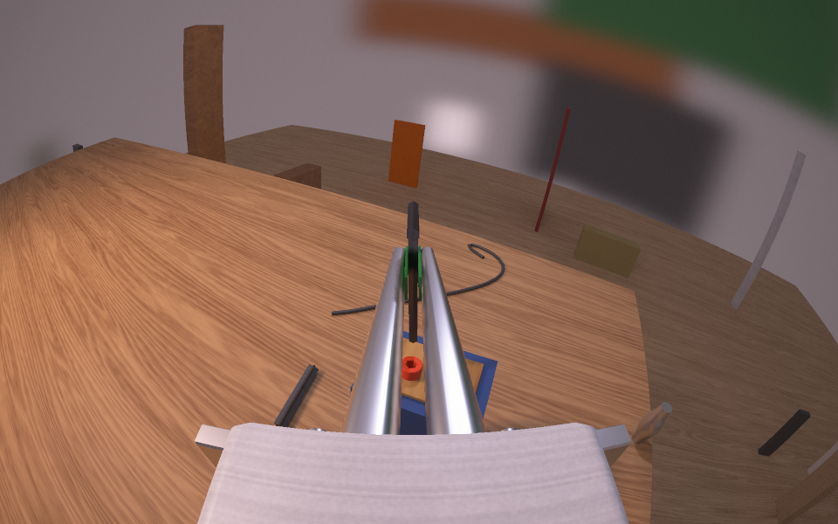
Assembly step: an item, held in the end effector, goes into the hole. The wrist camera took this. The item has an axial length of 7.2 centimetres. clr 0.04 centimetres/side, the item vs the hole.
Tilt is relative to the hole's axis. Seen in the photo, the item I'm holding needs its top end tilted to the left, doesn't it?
No
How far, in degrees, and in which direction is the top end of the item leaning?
6.8° to the left
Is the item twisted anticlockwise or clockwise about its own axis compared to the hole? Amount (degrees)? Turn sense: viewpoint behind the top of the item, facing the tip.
Can't tell exactly from this view: probably between 0.0° and 33.0° anticlockwise. I'd look again from closer, or from another side.
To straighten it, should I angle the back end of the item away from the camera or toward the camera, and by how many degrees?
Toward the camera, 1.7 degrees
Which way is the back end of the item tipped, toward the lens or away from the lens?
Away from the lens
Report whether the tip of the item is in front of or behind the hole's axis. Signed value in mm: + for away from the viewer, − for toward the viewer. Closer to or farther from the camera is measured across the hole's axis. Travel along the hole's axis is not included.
9.6
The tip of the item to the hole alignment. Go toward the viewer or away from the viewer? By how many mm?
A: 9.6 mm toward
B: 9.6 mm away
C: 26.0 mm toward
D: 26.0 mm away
A
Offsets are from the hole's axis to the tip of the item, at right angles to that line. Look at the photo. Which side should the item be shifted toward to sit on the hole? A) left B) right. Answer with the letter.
B
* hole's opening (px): [411, 363]
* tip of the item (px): [413, 340]
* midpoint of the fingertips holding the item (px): [413, 256]
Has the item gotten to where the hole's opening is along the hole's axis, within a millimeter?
no
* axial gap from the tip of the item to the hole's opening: 7.1 mm
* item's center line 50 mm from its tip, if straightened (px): [426, 255]
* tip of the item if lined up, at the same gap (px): [413, 354]
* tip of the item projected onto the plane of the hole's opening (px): [411, 349]
